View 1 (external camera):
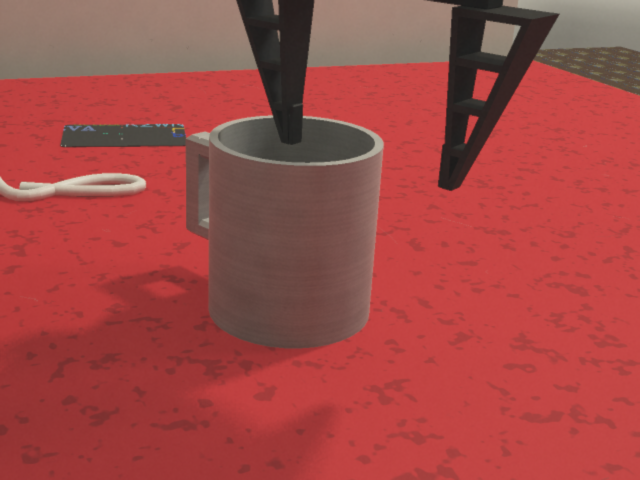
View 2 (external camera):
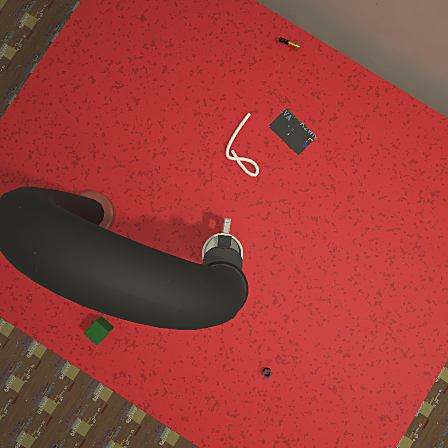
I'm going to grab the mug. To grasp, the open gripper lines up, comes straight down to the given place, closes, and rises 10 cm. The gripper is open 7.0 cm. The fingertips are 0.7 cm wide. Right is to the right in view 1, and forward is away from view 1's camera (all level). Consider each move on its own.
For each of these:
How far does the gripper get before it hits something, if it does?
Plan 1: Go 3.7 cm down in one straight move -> All the way
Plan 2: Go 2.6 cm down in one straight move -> All the way
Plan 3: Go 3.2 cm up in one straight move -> All the way
